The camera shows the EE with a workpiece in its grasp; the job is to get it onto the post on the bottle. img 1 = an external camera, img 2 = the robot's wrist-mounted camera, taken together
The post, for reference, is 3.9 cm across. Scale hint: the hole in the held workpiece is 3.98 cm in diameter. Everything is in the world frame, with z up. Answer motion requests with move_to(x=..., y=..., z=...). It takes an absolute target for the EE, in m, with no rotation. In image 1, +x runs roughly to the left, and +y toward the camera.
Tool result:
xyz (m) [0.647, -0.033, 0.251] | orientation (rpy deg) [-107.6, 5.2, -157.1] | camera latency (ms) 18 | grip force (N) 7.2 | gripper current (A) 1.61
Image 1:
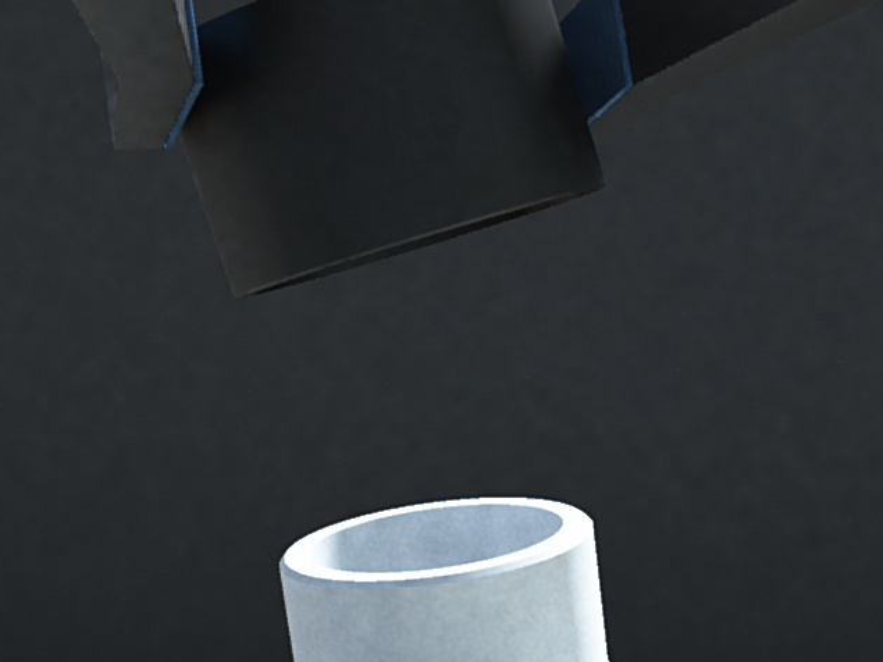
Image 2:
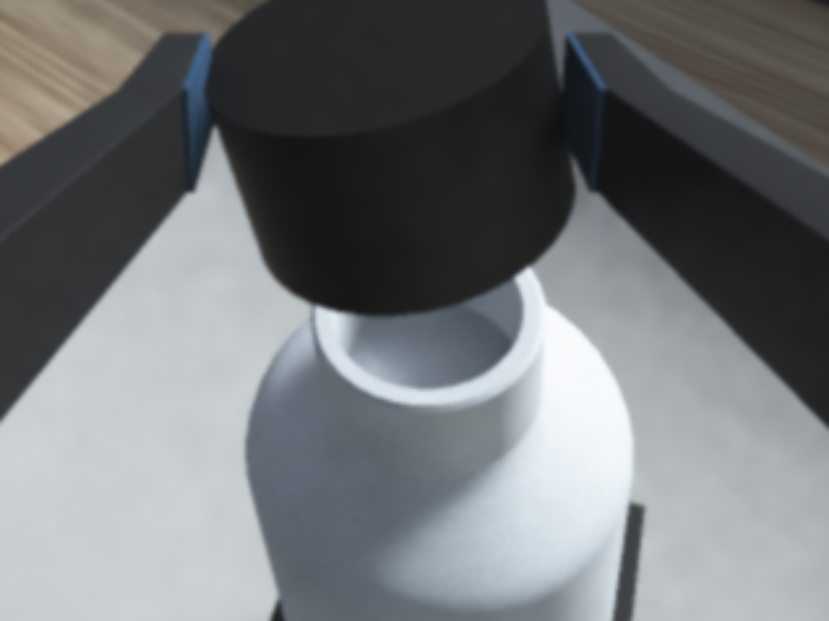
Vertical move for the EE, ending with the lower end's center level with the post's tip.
move_to(x=0.647, y=-0.033, z=0.214)
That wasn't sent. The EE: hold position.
move_to(x=0.647, y=-0.033, z=0.251)
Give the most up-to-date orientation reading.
[-107.6, 5.2, -157.1]
